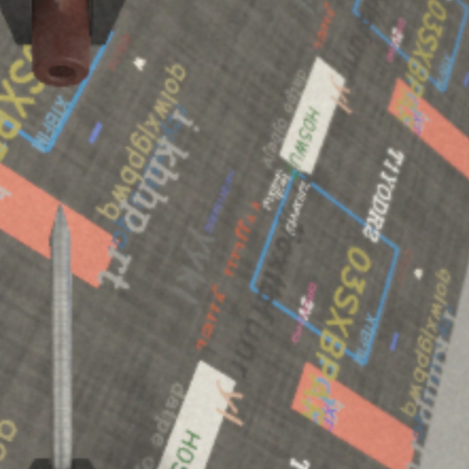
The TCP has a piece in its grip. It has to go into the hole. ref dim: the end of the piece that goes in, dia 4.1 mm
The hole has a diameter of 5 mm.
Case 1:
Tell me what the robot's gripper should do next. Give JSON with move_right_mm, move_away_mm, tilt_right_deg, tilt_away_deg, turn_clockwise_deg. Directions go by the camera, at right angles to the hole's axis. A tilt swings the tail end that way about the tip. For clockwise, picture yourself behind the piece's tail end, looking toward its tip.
{"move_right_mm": 0.2, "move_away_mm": -0.1, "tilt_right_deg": 0, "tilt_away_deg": 0, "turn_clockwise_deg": 0}

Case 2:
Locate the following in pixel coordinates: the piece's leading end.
(60, 204)

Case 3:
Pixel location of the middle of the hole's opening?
(61, 74)

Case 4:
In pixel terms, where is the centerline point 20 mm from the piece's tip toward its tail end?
(60, 312)

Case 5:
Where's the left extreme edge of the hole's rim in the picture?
(47, 74)

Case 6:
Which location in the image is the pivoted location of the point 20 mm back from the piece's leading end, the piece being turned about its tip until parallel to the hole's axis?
(60, 312)

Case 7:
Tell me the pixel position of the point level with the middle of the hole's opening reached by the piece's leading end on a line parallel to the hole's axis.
(59, 74)
